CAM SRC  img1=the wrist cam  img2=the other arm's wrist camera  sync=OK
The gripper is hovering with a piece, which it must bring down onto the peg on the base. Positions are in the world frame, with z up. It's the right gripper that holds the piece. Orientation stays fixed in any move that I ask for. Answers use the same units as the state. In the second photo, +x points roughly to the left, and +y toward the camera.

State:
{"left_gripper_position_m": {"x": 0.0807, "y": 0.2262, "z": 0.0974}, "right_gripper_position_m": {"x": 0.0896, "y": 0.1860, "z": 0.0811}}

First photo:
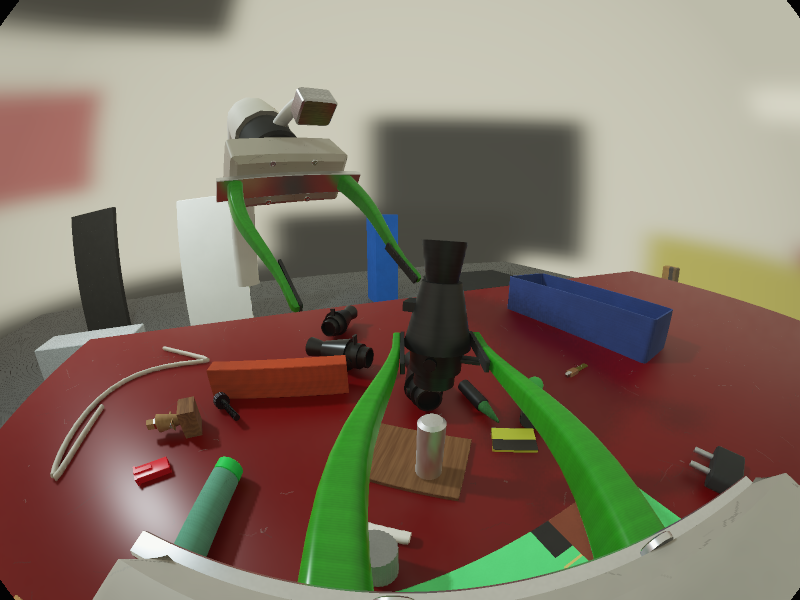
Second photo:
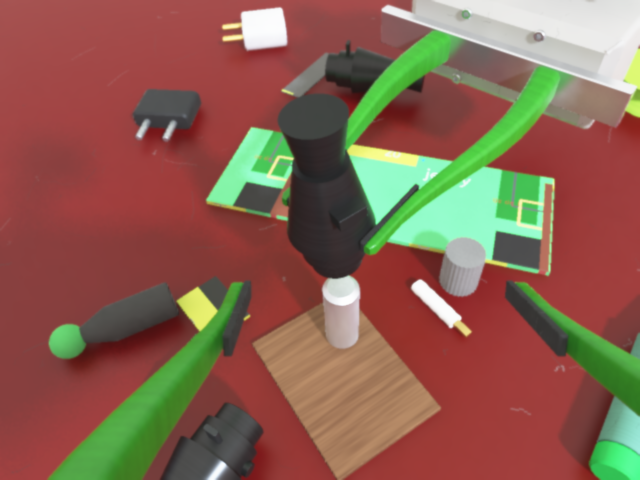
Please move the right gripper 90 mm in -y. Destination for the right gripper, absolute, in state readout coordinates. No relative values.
{"x": 0.0896, "y": 0.0960, "z": 0.0811}

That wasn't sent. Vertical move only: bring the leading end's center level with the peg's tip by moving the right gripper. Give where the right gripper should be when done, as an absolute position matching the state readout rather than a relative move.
{"x": 0.0896, "y": 0.1860, "z": 0.0589}
